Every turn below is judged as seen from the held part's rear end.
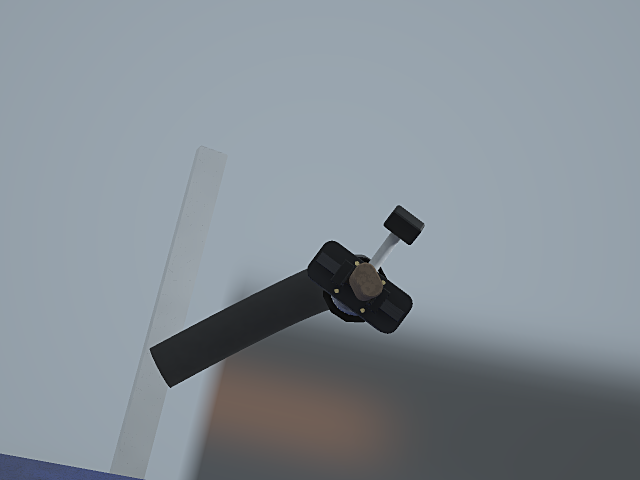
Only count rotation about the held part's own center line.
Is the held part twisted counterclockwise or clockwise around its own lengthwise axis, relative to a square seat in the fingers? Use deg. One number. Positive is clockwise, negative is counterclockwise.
-26
